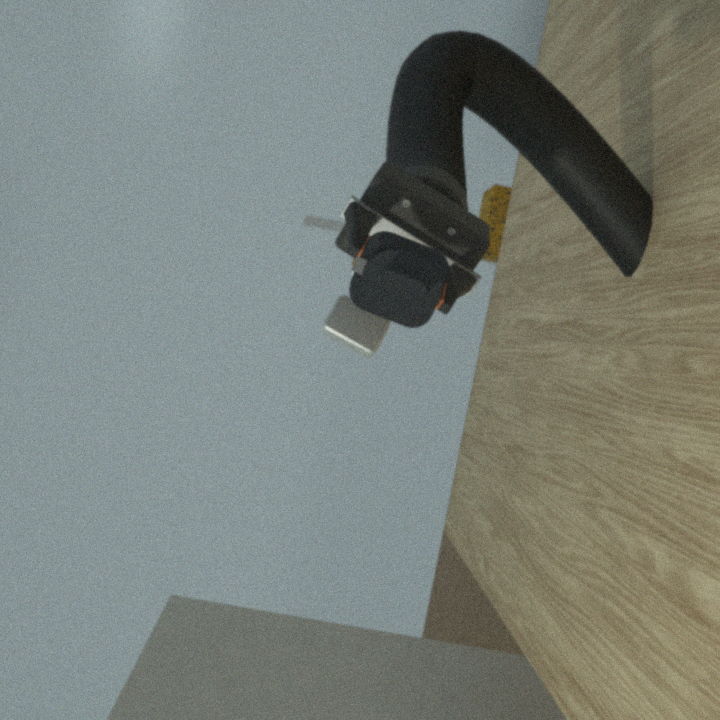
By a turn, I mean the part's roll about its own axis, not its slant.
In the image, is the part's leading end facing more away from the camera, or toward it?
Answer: Toward

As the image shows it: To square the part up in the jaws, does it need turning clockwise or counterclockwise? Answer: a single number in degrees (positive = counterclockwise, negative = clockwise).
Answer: -10.3

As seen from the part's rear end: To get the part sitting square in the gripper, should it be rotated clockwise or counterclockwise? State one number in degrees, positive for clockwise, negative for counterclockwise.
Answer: -10.3

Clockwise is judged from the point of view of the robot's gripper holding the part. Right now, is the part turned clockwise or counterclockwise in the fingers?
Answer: Clockwise

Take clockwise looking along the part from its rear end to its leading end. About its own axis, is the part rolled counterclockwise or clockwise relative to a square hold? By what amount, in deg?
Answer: 10.3° clockwise
